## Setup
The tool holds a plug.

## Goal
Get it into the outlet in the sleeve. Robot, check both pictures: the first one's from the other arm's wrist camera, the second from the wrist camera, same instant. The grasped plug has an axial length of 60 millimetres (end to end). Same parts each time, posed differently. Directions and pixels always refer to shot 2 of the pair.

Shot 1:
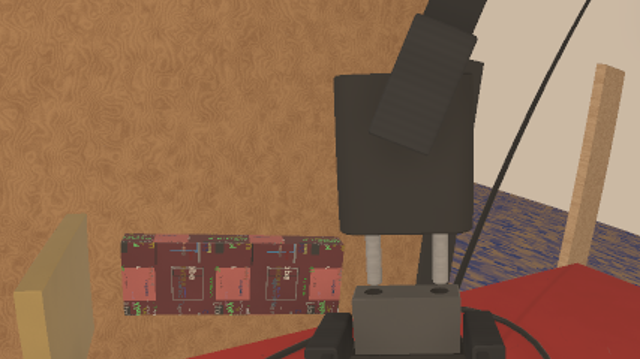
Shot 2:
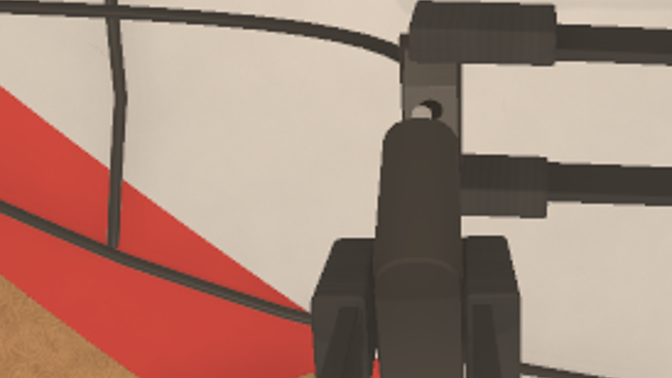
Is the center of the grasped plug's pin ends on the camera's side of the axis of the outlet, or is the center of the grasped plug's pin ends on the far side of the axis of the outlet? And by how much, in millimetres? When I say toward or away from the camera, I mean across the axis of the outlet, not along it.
Camera's side, 0.3 mm

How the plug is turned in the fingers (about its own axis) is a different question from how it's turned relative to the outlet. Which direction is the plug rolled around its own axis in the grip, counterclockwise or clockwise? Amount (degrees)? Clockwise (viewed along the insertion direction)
0 degrees
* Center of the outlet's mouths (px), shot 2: (431, 147)
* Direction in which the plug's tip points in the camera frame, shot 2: [-0.04, -0.57, 0.82]

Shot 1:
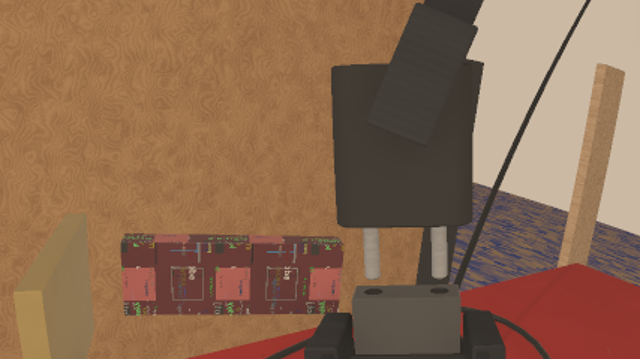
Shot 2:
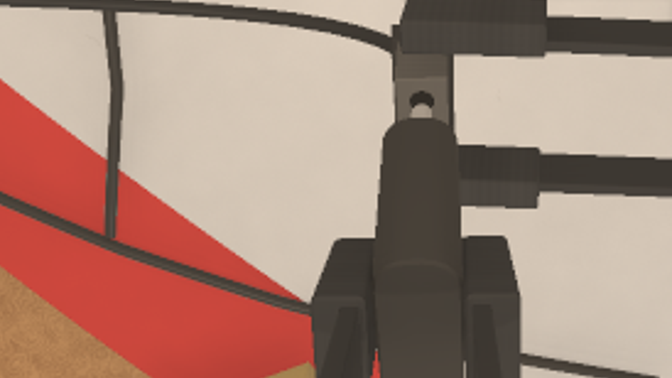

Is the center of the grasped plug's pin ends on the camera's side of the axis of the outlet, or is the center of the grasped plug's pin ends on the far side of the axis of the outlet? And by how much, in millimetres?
0.0 mm

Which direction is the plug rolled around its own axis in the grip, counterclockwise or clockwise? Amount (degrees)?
0 degrees
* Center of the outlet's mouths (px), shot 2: (423, 138)
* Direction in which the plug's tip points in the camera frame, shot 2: [-0.04, -0.58, 0.81]
